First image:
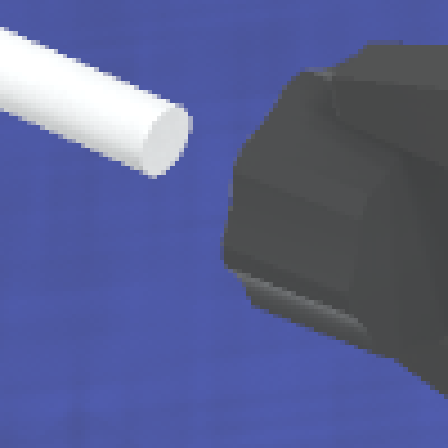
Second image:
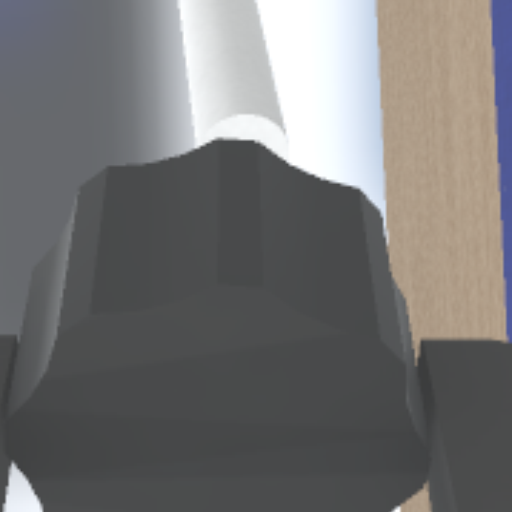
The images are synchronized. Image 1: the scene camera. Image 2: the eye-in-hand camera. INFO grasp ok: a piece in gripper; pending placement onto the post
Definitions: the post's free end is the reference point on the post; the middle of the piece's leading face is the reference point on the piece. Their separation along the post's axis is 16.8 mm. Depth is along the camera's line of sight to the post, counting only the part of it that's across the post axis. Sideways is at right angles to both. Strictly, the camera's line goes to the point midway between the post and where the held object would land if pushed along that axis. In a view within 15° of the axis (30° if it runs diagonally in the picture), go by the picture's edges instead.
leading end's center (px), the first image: [306, 181]
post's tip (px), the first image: [165, 141]
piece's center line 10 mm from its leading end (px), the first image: [394, 214]
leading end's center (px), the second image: [217, 295]
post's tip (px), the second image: [243, 154]
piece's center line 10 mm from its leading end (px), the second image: [217, 400]
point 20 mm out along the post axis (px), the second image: [272, 323]
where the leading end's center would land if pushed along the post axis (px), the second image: [200, 157]
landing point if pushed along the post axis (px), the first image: [160, 117]

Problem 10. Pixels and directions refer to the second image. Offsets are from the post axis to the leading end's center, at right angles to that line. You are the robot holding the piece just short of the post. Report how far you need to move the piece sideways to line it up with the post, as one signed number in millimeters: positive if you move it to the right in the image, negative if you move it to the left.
+3.2 mm

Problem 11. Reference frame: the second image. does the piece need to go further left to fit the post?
no

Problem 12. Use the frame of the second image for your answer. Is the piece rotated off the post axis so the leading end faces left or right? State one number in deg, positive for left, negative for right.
-5

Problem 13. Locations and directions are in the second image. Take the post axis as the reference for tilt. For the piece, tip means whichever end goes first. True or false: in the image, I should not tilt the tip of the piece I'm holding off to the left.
False
